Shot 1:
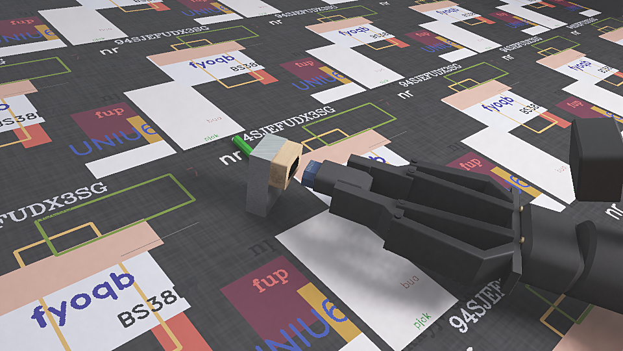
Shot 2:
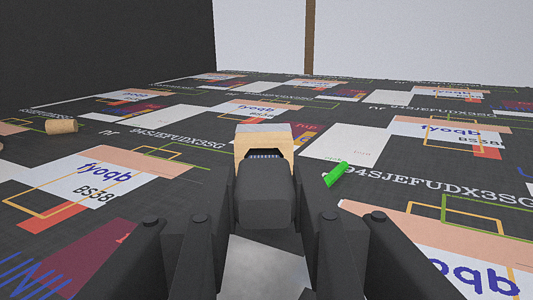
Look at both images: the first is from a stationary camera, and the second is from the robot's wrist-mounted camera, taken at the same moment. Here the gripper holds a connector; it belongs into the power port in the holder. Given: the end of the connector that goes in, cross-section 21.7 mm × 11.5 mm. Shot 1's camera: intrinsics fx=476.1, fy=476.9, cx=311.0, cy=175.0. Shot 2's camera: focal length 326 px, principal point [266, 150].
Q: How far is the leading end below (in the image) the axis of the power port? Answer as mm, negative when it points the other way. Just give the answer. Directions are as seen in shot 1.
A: 0
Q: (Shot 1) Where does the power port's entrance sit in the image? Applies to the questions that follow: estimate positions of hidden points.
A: [293, 167]
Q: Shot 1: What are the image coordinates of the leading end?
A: [306, 170]
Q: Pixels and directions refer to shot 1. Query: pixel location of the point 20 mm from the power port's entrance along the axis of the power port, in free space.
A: [318, 175]
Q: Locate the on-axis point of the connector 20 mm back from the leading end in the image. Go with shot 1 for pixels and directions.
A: [331, 179]
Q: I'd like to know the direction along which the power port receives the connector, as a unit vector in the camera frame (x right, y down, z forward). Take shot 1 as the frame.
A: [-0.94, -0.30, 0.19]
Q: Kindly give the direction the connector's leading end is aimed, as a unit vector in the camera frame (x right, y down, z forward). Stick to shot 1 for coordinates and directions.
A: [-0.94, -0.30, 0.18]
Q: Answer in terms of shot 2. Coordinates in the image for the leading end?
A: [264, 165]
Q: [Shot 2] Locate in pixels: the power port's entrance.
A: [263, 158]
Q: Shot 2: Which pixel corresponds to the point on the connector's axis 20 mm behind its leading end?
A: [264, 181]
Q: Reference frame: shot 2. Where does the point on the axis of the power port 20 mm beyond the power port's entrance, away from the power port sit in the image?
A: [264, 173]
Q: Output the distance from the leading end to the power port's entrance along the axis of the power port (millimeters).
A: 10
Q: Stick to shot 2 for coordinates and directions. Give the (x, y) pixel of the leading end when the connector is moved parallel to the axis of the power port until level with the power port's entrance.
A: [263, 157]
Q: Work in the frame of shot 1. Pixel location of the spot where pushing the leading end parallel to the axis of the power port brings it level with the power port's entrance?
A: [293, 166]
